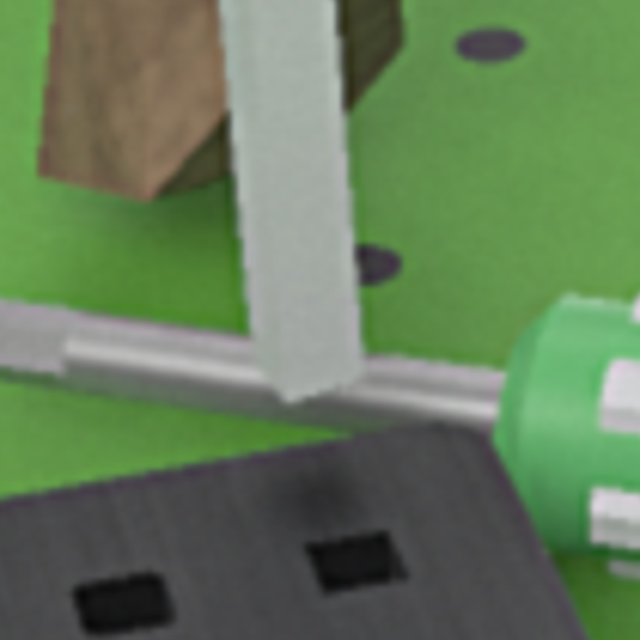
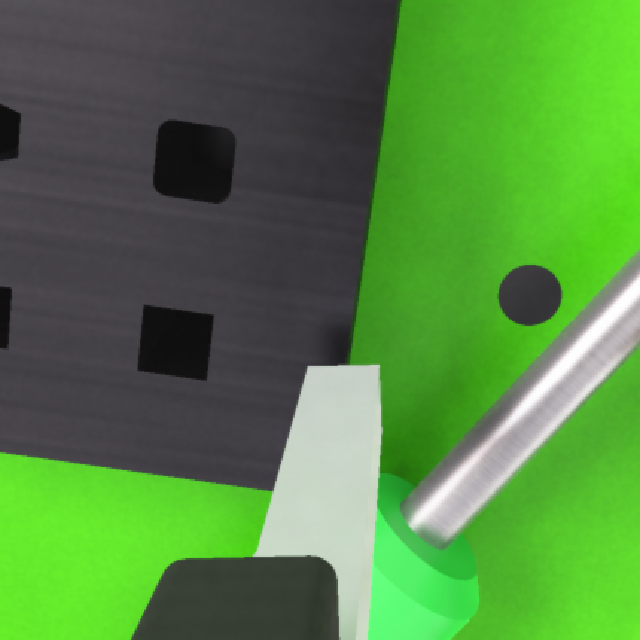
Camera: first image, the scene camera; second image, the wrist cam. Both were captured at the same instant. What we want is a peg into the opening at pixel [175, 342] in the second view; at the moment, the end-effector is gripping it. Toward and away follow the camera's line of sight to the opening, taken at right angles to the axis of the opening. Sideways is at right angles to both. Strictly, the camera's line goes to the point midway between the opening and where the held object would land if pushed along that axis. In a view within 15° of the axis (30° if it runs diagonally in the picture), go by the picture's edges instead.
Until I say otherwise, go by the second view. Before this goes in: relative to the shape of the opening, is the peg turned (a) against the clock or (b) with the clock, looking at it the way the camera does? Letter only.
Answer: a

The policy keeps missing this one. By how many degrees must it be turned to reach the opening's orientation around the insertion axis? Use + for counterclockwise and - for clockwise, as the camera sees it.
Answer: -9.9°

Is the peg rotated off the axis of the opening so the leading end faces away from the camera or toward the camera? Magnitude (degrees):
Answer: Away, 1.2°
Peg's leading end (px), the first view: (309, 376)
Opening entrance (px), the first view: (356, 562)
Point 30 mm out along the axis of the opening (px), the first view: (338, 250)
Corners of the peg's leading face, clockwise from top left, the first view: (262, 368), (328, 348), (357, 383), (290, 403)
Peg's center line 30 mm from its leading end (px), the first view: (282, 64)
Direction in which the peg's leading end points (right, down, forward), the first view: [0.08, 0.82, 0.56]
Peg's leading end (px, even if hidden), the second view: (345, 397)
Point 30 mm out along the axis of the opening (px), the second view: (90, 469)
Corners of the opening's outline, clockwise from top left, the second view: (143, 304), (214, 314), (206, 380), (137, 370)
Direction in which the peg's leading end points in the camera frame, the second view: [0.00, -0.22, 0.98]
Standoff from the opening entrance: 6 mm
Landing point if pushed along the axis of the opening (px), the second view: (349, 375)
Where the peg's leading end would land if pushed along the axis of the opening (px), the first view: (313, 437)
